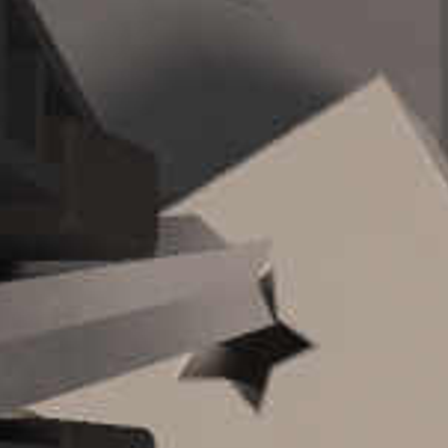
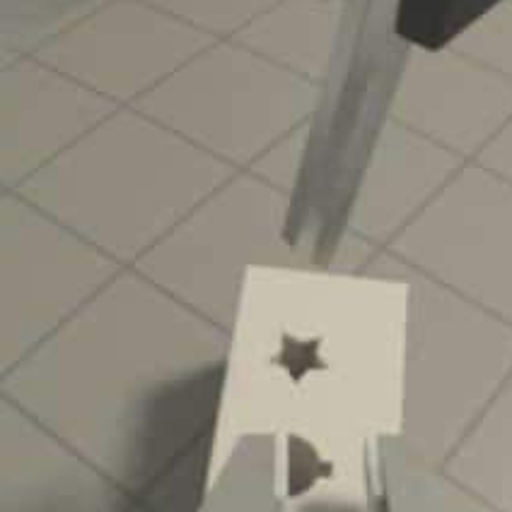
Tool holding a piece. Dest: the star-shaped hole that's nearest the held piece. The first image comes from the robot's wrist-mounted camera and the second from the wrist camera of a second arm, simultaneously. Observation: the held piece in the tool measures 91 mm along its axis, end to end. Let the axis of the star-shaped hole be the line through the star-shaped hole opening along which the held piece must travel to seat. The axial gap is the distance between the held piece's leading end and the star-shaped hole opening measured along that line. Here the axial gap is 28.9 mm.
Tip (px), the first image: (218, 281)
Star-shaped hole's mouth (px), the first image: (239, 339)
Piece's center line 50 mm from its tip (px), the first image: (71, 314)
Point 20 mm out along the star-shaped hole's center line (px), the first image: (193, 319)
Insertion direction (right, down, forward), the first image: [0.22, 0.02, 0.98]
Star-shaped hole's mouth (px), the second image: (298, 355)
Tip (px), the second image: (309, 248)
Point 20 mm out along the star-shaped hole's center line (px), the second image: (303, 297)
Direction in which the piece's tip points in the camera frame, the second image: [-0.17, 0.44, 0.88]
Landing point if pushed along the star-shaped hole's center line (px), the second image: (301, 338)
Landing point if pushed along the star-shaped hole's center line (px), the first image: (282, 313)
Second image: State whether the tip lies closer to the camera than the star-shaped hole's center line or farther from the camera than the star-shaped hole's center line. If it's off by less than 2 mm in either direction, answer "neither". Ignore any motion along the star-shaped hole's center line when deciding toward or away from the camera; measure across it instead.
Farther
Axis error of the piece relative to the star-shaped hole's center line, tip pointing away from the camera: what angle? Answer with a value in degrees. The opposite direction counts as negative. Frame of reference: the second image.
4
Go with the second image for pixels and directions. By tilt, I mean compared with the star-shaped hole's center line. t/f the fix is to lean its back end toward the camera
false
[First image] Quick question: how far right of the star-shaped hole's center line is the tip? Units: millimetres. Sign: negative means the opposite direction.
4
